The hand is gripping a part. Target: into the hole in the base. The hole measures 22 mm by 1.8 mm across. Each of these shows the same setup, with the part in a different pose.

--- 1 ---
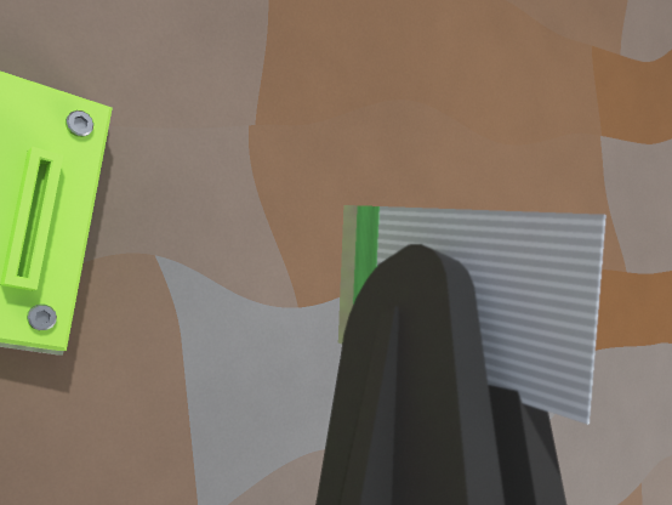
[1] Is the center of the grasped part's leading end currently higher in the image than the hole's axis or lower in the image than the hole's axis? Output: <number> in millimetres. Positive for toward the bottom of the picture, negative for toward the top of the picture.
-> 23.2
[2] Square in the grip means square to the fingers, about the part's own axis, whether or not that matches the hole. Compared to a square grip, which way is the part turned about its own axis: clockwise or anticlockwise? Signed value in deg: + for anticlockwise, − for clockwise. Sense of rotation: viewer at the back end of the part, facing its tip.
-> 19
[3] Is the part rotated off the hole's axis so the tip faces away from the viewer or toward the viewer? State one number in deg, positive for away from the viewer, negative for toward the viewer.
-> 5
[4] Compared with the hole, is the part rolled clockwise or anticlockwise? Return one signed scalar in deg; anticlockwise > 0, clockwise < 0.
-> 12
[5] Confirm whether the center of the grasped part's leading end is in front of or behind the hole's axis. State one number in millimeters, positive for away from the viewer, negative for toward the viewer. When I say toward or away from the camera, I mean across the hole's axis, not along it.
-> 24.6
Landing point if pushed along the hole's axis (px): (201, 294)

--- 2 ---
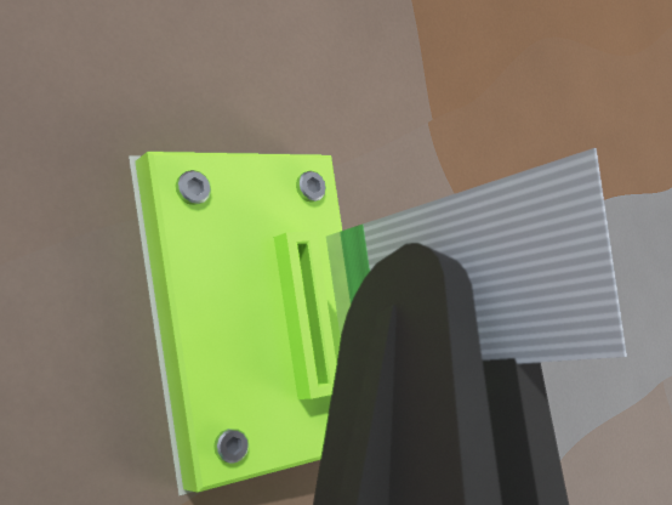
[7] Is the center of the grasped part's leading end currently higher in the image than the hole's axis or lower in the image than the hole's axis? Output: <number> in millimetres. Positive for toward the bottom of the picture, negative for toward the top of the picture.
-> -0.6
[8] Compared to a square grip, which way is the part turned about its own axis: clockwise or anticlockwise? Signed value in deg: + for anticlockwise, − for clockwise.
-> 24
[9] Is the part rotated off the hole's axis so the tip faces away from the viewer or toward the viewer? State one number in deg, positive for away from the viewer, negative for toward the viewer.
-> 0
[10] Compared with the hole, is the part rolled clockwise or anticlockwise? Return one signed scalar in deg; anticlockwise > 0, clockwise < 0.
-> 0
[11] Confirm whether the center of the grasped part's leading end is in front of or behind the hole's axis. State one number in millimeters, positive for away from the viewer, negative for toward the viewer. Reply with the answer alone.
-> 0.3
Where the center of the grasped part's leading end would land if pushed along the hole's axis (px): (314, 309)

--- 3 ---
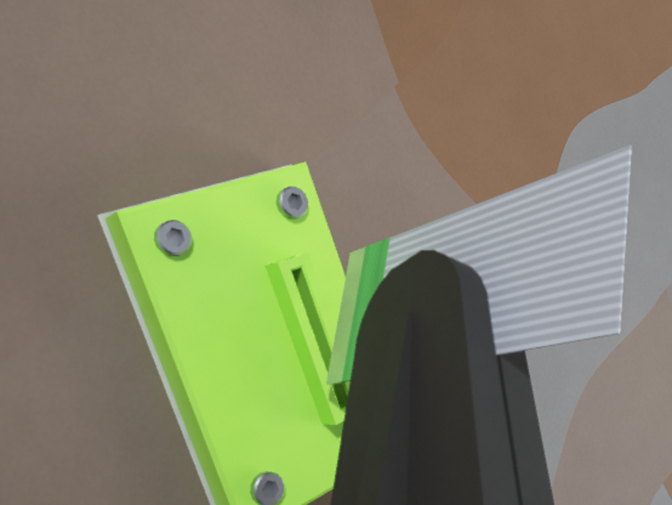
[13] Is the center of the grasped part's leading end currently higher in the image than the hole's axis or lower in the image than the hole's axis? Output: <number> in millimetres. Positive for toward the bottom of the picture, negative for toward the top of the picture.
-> -2.8
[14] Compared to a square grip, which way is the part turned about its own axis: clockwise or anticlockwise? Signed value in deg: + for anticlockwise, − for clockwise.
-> 0
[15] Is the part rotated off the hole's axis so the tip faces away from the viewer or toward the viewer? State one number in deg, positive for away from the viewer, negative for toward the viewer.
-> -3
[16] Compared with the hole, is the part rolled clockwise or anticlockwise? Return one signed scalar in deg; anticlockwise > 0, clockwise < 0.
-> -37
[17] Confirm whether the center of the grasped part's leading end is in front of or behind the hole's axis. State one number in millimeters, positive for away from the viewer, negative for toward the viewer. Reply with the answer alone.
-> 1.6
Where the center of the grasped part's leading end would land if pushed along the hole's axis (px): (328, 318)

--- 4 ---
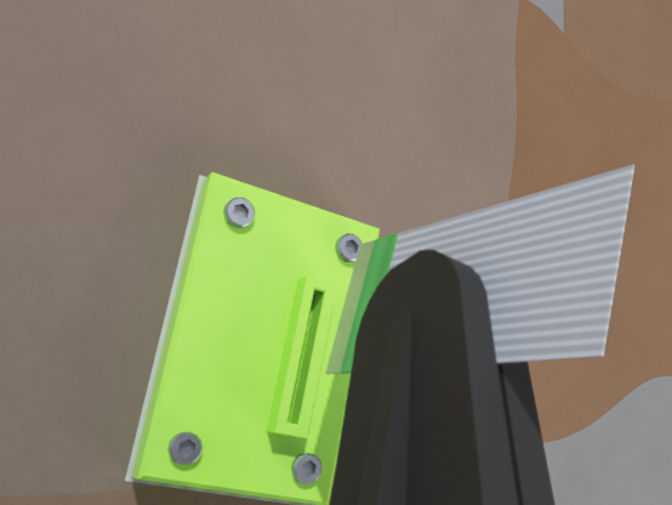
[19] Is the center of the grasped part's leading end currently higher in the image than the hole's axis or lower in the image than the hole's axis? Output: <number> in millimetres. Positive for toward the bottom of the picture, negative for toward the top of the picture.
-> -5.9
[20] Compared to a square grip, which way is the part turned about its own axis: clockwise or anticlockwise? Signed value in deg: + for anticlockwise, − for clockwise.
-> -2
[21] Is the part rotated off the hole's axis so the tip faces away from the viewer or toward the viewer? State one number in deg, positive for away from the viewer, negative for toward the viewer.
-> -7
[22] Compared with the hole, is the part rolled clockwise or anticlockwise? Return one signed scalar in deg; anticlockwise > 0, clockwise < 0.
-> -5
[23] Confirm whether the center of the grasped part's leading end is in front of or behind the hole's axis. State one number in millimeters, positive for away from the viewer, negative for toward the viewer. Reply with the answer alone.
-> 2.5
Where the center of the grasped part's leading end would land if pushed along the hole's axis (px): (312, 316)

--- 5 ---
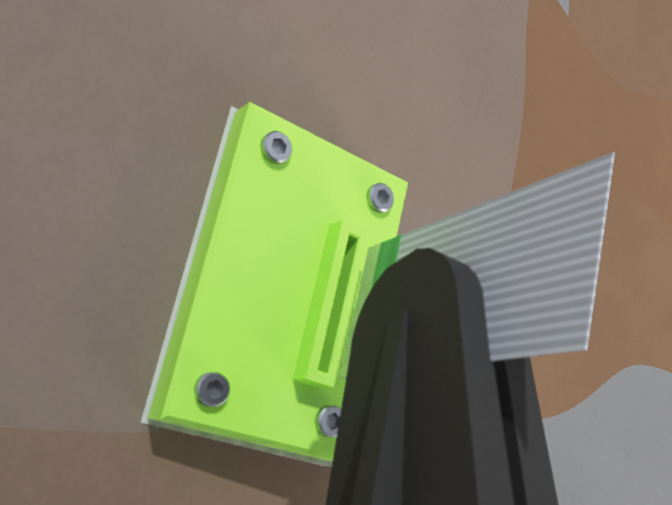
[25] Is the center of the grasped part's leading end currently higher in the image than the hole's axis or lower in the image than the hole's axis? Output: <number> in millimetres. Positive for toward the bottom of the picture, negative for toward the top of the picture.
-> 1.8
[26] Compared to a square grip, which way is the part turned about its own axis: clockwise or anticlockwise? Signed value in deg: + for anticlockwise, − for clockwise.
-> 0
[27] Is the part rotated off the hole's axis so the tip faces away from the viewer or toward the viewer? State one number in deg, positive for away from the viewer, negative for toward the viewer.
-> 5
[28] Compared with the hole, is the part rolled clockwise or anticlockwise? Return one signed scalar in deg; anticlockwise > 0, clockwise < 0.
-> 0
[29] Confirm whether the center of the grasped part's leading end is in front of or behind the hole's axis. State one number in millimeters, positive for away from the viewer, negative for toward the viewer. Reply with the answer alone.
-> 0.2
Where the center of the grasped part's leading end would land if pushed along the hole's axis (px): (342, 313)

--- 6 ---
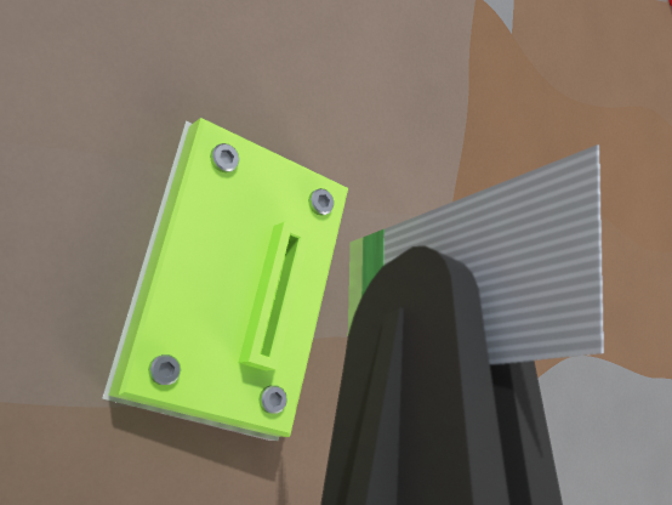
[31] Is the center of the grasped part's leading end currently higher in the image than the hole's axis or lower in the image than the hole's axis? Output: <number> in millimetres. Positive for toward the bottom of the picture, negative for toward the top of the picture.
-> 4.6
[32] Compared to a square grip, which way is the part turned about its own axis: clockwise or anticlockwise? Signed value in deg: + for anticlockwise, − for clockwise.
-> 12
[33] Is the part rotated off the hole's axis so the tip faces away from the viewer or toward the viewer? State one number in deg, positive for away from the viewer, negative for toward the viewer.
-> 4
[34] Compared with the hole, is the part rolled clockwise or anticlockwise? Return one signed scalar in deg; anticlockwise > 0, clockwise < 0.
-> 12
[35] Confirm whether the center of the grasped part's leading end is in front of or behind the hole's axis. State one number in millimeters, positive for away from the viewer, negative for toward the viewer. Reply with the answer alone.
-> -1.9
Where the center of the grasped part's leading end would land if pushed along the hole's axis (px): (276, 322)
